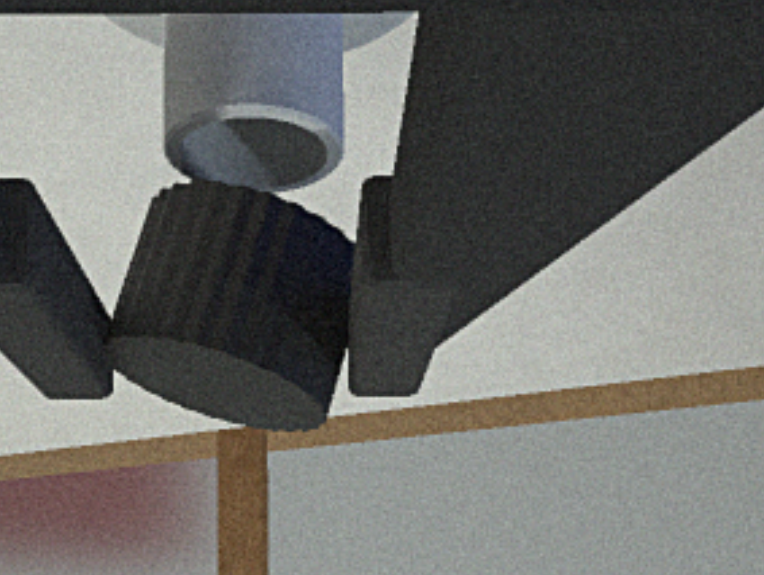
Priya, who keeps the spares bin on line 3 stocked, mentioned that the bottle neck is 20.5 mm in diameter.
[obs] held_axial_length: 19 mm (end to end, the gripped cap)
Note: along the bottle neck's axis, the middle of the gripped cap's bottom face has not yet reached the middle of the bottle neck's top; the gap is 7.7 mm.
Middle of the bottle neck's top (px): (254, 155)
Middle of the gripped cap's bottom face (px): (259, 244)
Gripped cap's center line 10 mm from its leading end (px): (235, 321)
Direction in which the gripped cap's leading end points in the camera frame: [0.27, -0.94, 0.19]
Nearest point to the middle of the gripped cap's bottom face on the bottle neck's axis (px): (254, 219)
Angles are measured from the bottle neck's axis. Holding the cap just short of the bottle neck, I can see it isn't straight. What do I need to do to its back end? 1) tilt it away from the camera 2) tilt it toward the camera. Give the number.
1
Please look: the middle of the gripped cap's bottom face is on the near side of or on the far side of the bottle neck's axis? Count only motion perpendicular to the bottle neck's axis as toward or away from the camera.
Far side
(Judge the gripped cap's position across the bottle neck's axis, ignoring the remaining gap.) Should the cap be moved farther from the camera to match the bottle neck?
No
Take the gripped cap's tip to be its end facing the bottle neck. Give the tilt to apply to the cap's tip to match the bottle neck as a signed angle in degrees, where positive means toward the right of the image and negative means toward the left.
-16°
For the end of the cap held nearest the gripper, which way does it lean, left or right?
left
